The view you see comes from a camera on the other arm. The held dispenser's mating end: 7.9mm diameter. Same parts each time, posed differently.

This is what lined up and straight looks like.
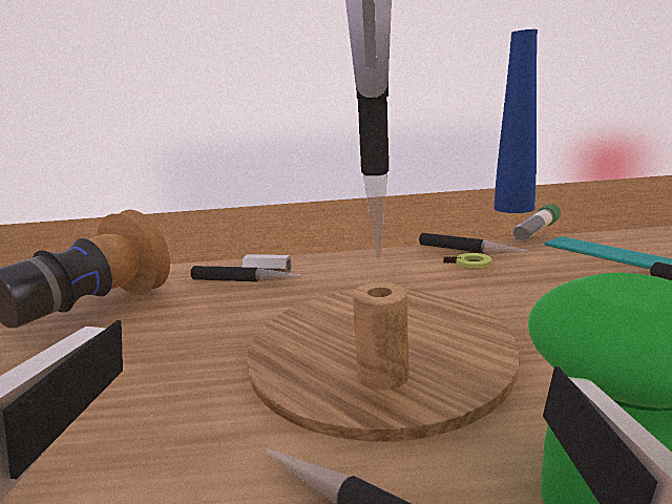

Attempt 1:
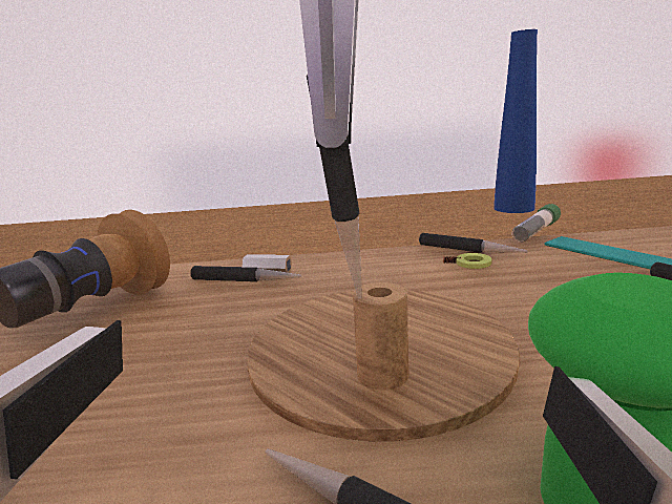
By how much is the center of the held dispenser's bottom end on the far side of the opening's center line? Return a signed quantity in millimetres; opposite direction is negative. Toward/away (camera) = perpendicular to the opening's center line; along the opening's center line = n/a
-4.6
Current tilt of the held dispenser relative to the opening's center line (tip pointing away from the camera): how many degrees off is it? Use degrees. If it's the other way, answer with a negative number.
1
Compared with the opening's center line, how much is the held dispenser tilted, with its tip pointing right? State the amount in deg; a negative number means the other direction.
6
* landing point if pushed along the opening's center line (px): [360, 298]

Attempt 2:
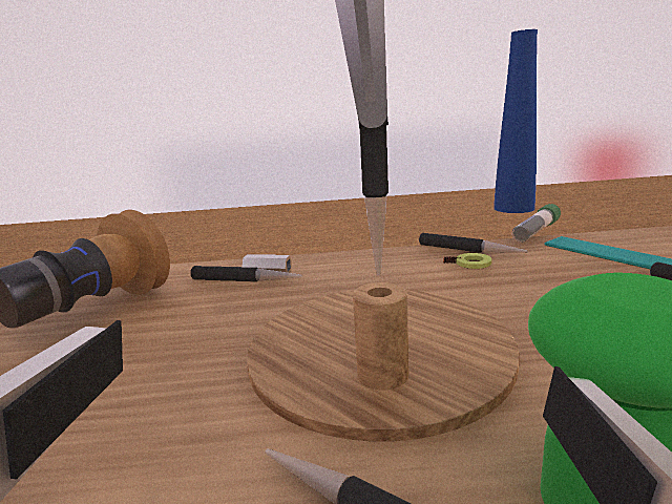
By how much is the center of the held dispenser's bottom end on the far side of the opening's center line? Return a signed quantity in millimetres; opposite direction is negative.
6.2
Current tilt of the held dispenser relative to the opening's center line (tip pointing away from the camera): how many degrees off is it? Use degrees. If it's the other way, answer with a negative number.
-5
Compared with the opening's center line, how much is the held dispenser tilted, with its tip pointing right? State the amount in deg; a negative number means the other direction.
0
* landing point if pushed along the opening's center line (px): [379, 285]

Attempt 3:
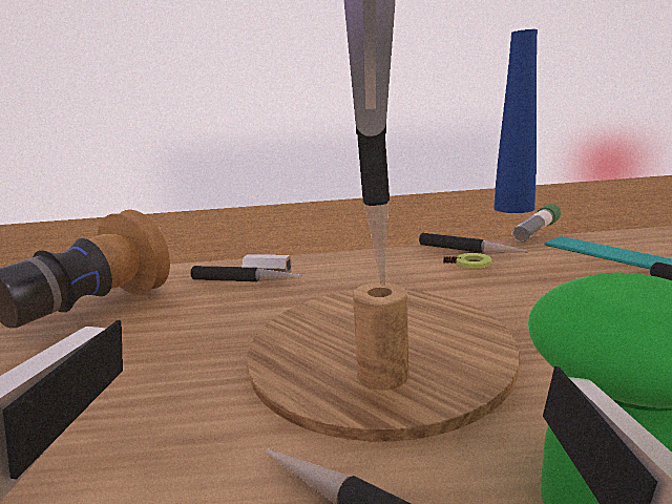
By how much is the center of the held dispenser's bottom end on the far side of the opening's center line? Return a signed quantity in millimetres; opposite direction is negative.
0.6
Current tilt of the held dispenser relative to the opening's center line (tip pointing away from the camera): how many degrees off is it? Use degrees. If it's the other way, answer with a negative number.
-5
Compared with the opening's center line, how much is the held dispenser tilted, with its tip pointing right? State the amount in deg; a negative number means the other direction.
2
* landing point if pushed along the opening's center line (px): [383, 291]

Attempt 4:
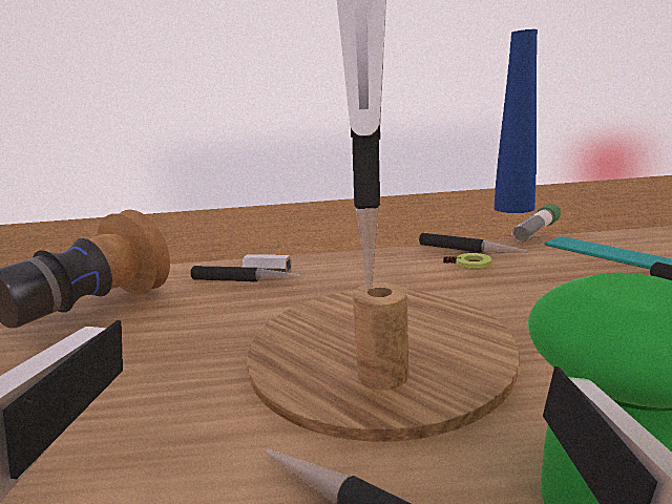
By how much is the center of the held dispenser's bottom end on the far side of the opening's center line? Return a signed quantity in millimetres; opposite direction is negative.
0.4
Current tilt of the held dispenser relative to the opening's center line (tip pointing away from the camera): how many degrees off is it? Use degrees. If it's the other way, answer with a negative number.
-11
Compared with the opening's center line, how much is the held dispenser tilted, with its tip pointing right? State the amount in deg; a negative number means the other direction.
-1
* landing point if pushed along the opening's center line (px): [369, 292]

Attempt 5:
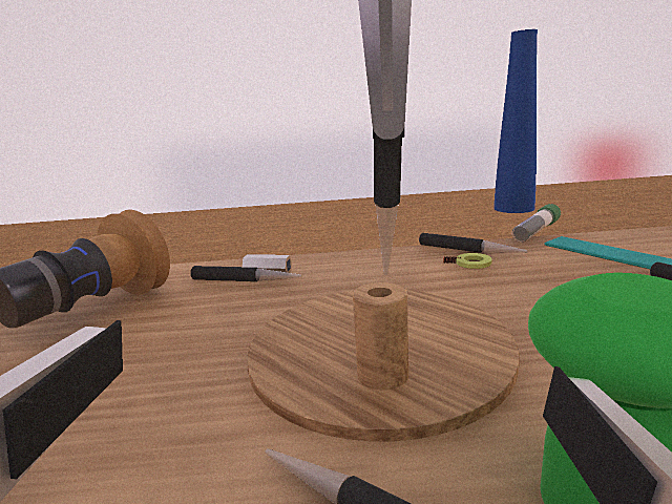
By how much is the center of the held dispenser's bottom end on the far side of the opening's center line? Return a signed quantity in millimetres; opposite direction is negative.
12.2
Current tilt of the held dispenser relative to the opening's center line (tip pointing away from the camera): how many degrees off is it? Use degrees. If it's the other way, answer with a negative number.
11
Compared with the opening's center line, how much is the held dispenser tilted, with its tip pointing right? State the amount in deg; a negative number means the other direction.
-2
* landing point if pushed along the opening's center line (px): [386, 279]

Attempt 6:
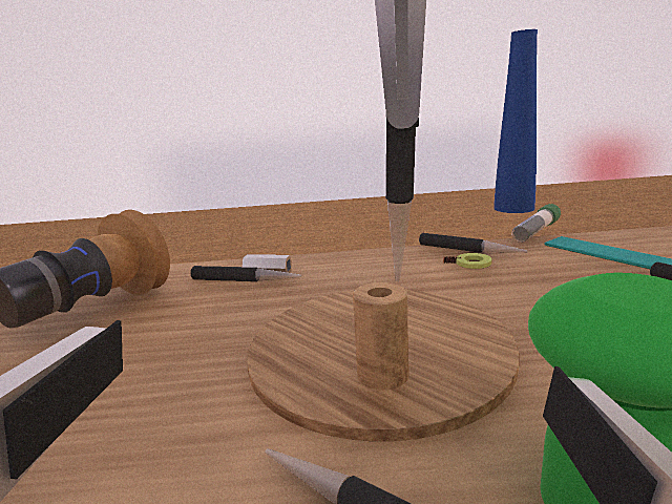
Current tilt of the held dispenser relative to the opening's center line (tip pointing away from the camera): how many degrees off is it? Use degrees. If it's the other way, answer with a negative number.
2
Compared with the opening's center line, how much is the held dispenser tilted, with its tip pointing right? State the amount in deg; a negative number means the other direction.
-2
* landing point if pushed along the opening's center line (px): [397, 291]
